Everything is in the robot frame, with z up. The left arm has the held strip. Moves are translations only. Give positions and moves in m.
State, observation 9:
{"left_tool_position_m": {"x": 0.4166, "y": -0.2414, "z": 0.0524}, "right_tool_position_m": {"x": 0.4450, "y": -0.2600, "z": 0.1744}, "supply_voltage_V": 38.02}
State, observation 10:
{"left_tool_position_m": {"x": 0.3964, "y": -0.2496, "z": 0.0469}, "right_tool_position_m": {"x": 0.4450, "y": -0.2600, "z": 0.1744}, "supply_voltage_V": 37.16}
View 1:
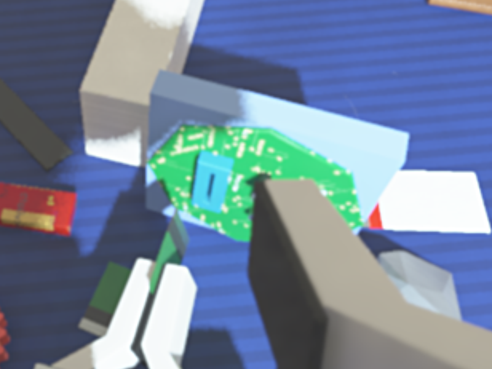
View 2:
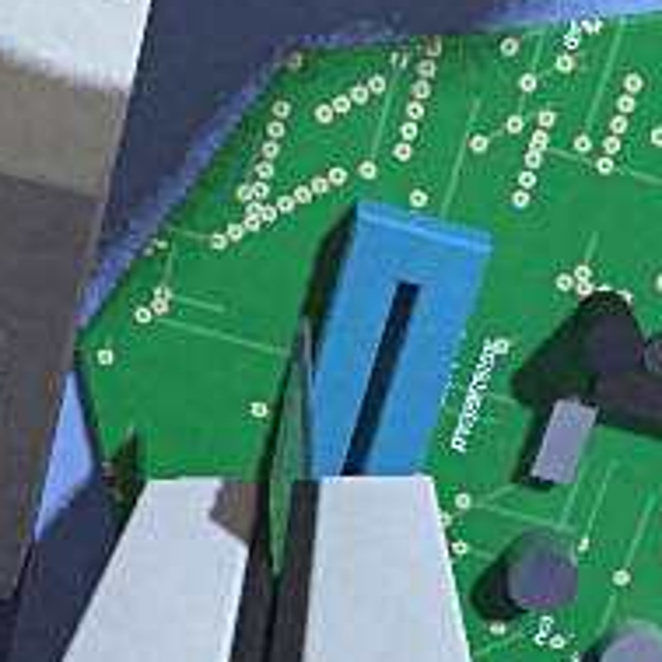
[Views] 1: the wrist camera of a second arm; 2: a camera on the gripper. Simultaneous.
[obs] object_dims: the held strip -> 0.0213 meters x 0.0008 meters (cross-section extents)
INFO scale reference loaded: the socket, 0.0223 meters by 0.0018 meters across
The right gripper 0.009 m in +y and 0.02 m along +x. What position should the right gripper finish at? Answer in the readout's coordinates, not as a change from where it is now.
{"x": 0.4650, "y": -0.2510, "z": 0.1744}
